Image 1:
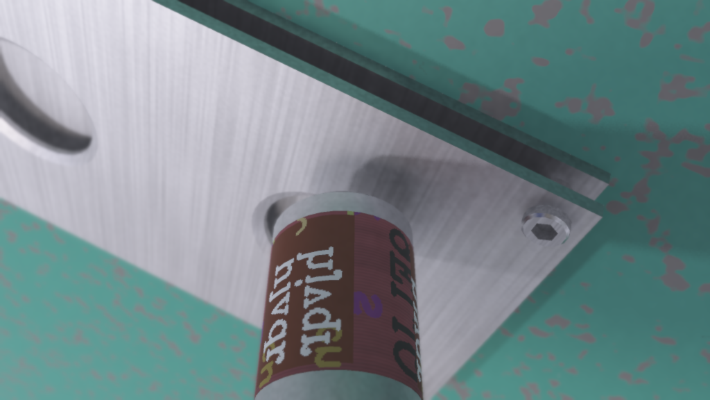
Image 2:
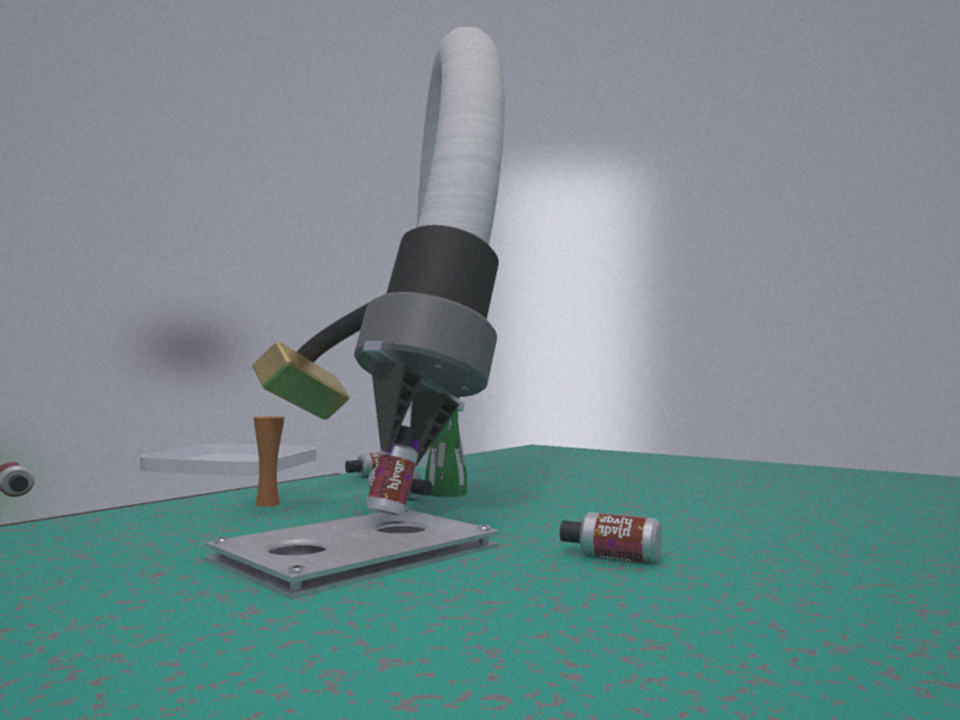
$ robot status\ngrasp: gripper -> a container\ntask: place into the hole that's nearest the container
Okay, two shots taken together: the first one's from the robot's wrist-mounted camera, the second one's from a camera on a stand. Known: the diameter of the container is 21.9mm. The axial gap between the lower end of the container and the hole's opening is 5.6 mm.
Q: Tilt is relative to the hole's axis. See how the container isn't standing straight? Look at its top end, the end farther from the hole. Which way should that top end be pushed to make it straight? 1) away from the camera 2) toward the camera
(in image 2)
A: 2
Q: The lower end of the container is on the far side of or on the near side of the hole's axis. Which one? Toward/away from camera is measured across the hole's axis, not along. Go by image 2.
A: far side
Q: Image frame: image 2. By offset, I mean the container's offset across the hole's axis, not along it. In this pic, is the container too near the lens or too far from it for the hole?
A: Too far
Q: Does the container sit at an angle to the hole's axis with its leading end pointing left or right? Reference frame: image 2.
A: left
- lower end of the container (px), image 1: [343, 228]
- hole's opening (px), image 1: [326, 253]
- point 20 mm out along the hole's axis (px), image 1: [278, 342]
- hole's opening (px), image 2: [401, 527]
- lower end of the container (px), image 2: [384, 511]
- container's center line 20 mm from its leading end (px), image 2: [392, 476]
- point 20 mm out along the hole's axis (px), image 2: [401, 490]
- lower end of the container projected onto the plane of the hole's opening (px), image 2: [384, 521]
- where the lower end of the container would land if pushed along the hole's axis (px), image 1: [356, 204]
